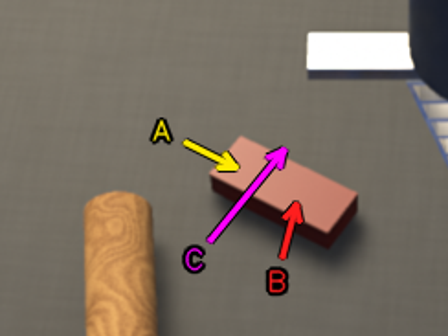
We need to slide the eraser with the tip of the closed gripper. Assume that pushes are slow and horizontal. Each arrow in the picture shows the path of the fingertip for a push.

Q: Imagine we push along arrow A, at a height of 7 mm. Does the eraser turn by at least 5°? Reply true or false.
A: false
